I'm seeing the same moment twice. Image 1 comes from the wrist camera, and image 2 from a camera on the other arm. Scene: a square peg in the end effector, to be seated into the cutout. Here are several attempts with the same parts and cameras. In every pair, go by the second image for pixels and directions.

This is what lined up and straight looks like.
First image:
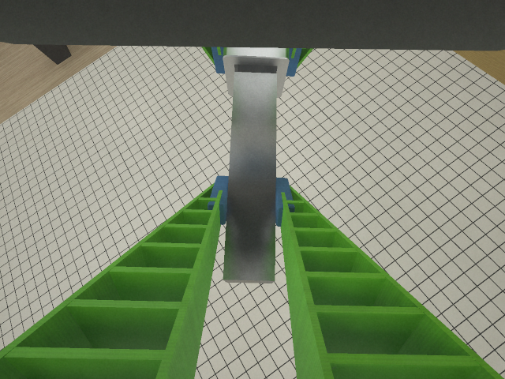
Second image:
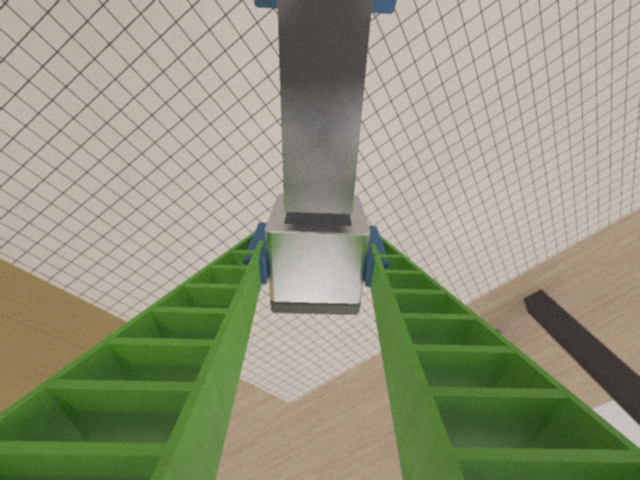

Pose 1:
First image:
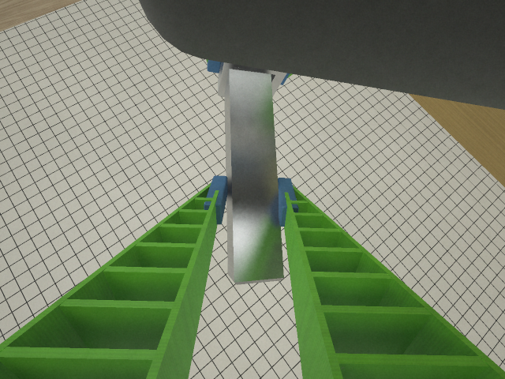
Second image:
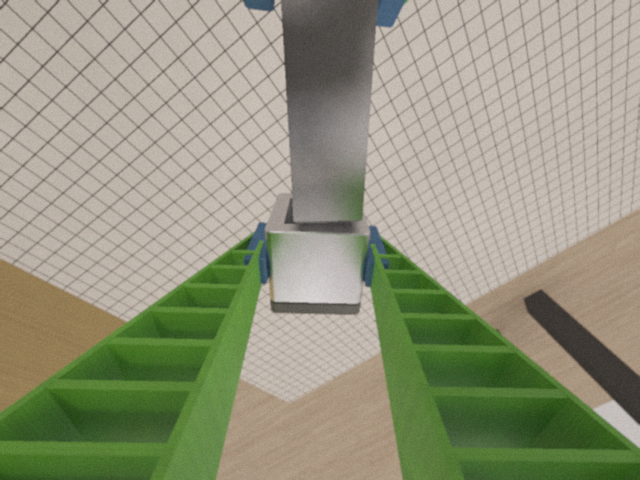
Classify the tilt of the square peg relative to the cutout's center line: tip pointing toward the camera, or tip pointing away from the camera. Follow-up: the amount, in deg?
0°
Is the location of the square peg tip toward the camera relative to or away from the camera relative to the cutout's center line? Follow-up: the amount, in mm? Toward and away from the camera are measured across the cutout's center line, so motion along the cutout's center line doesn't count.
1.8 mm toward
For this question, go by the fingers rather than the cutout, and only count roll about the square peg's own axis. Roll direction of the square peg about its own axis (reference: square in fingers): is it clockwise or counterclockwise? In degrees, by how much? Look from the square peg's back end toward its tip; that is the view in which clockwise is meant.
12° clockwise
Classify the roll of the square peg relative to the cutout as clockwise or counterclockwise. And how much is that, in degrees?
2° counterclockwise
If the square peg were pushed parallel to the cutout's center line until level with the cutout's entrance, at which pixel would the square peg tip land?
(326, 213)
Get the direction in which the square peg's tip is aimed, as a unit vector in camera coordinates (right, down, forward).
[0.00, 0.87, 0.50]
